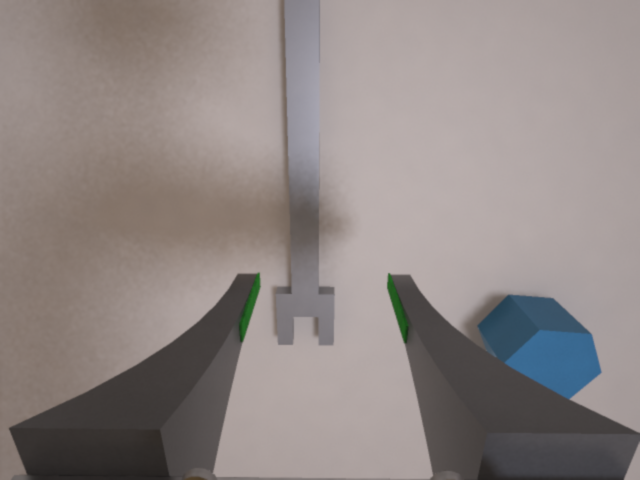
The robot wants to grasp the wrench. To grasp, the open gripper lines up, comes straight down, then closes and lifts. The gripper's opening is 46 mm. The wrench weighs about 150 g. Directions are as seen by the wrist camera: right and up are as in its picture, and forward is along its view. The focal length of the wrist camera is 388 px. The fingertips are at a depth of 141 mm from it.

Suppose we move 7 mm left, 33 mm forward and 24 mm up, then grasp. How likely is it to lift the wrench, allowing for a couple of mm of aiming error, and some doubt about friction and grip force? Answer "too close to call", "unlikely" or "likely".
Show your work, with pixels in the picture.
Open fingertips: (256, 217) and (359, 218)
Their height above the table: 11 mm
Way in: clear.
Between the pads: nothing. They close 3 mm short of it.
Answer: unlikely

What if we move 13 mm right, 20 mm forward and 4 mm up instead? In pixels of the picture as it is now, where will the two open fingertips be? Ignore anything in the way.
(298, 265) and (410, 265)

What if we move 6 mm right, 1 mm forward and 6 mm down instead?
(276, 296) and (402, 297)

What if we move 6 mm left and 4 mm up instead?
(244, 267) and (371, 268)

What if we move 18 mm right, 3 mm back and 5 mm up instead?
(310, 266) and (440, 267)

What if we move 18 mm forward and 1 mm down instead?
(267, 277) and (379, 278)

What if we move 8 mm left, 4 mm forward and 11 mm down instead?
(239, 308) and (362, 309)

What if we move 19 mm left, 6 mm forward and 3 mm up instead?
(212, 270) and (334, 270)
